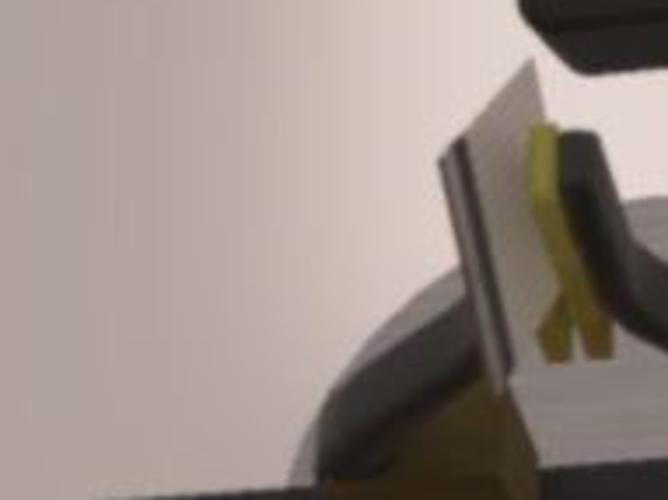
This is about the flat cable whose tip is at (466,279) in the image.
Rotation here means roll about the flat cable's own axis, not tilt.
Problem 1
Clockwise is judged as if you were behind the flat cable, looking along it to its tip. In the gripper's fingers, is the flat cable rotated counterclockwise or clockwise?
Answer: clockwise
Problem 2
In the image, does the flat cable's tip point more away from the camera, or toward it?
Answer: toward
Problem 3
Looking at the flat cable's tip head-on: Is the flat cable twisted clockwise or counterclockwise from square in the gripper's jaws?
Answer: counterclockwise
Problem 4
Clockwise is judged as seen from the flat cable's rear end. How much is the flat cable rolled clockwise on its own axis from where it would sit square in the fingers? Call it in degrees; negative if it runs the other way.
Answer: 5
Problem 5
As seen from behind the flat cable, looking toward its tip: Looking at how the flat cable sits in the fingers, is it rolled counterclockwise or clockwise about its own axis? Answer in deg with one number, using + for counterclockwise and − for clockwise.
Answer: -5
